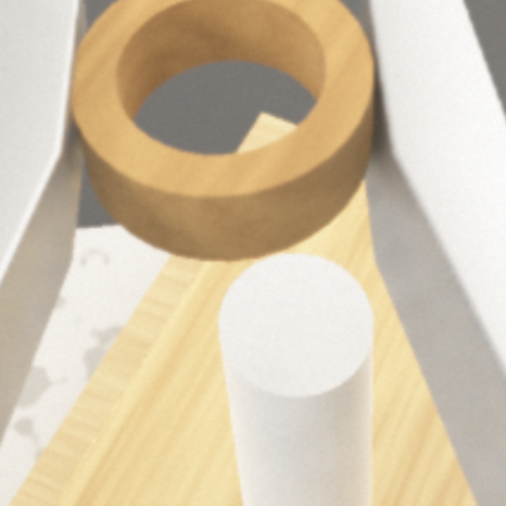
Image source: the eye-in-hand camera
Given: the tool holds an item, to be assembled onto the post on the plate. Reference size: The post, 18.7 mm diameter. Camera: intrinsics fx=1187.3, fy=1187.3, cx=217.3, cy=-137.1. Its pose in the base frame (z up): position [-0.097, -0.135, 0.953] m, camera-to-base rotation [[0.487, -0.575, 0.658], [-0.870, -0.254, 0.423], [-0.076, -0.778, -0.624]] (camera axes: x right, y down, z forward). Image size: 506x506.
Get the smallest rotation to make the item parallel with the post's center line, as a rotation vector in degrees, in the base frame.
[0, 0, 0]

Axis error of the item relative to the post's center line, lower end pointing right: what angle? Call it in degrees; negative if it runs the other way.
0

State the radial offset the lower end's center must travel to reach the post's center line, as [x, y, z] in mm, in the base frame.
[6.4, -2.5, 0.0]

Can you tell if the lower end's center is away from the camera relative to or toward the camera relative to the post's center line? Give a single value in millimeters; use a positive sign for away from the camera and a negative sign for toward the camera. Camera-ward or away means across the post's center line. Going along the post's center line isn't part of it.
-4.1

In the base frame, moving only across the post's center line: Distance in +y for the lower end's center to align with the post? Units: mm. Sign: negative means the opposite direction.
-2.5

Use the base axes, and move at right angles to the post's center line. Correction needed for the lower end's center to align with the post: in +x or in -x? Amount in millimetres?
+x, 6.4 mm

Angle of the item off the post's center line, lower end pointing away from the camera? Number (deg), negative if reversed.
0
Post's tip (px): [295, 321]
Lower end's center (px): [228, 136]
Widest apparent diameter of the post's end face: 154 px
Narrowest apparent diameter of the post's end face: 142 px
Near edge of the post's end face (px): [303, 396]
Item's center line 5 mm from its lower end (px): [224, 102]
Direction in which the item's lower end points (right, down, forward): [0.08, 0.78, 0.62]
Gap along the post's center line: 41.2 mm
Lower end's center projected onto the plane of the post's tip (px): [252, 357]
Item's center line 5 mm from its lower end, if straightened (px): [224, 102]
